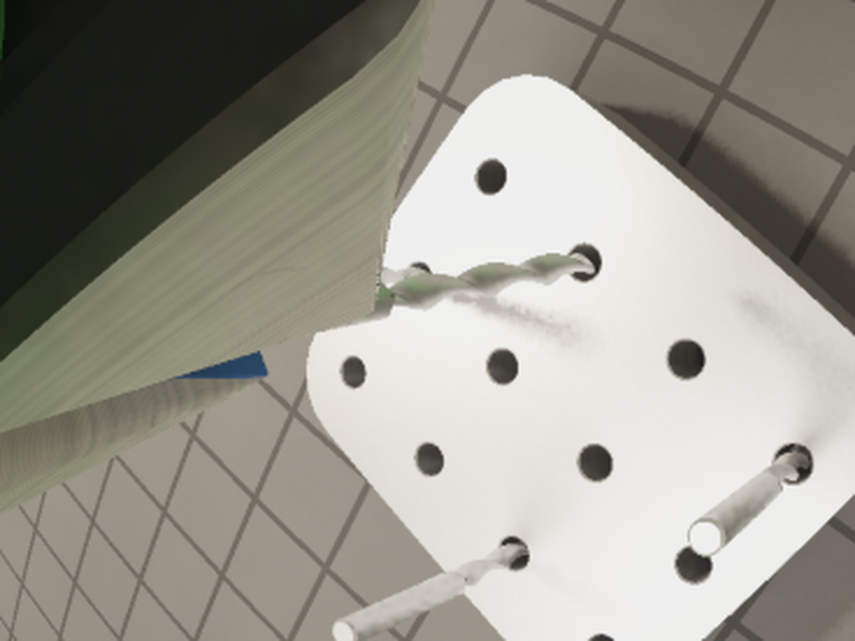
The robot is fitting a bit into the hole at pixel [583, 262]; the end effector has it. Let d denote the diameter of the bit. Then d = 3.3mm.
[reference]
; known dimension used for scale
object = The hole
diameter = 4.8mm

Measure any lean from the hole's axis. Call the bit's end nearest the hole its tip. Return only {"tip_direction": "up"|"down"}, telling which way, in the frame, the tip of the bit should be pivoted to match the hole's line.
{"tip_direction": "down"}
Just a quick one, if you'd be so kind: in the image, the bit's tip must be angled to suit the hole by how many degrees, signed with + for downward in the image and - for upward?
+10°
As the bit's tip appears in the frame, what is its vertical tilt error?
Tip tilted up
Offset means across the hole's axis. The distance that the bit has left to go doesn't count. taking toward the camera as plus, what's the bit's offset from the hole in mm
+8.4 mm
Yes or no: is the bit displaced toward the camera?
Yes
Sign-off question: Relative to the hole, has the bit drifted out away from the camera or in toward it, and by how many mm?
In toward the camera, 8.4 mm
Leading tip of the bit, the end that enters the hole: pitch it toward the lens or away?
Away
